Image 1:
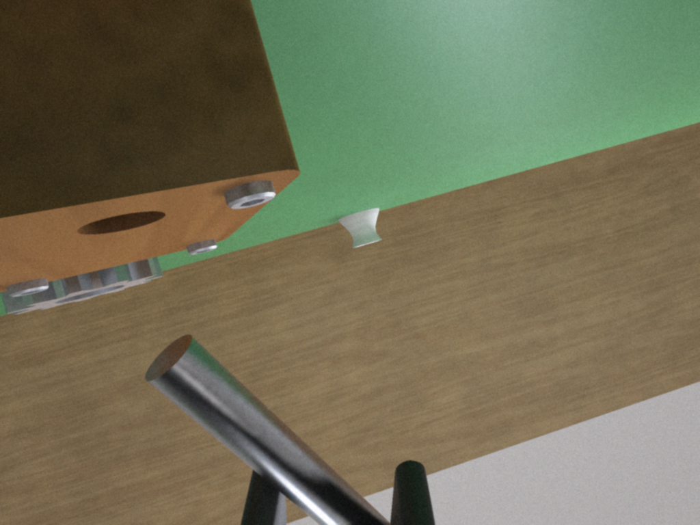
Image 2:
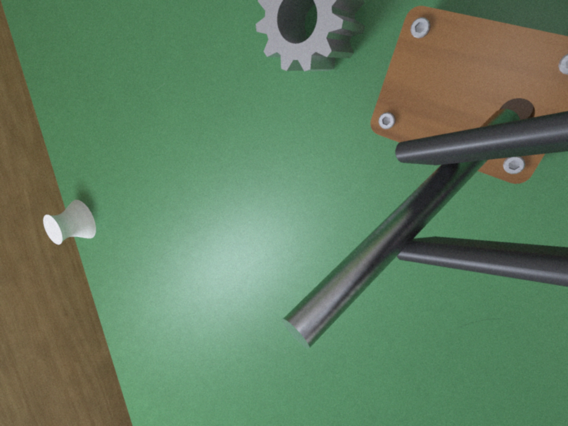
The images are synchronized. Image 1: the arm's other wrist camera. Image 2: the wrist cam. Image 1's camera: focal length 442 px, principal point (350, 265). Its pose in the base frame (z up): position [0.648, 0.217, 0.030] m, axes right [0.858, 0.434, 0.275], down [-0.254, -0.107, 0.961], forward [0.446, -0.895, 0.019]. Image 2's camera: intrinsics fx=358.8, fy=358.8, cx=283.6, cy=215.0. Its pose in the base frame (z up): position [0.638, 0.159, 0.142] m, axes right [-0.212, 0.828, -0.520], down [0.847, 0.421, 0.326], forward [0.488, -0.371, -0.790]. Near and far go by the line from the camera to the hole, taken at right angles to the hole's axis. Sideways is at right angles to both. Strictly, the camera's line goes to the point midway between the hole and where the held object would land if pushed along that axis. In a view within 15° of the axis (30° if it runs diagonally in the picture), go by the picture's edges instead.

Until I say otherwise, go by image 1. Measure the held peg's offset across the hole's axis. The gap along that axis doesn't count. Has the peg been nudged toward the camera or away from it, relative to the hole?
Away from it
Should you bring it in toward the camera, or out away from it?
In toward the camera
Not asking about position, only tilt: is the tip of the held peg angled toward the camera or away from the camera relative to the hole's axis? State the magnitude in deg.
Toward, 15°
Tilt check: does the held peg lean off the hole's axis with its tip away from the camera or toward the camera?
Toward
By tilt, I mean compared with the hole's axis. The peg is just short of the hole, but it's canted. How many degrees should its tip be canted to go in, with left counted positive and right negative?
-28°
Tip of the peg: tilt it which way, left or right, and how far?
28° to the right
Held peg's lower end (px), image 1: (168, 356)
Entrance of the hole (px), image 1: (123, 223)
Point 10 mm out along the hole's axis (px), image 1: (149, 311)
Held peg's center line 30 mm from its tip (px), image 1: (320, 491)
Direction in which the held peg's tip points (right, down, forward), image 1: [-0.55, -0.72, -0.41]
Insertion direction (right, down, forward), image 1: [-0.28, -0.96, -0.02]
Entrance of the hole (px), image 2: (515, 114)
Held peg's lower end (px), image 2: (505, 121)
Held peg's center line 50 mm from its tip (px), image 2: (382, 246)
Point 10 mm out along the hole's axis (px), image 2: (515, 118)
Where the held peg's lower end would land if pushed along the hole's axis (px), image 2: (507, 114)
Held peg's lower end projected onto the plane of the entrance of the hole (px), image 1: (129, 225)
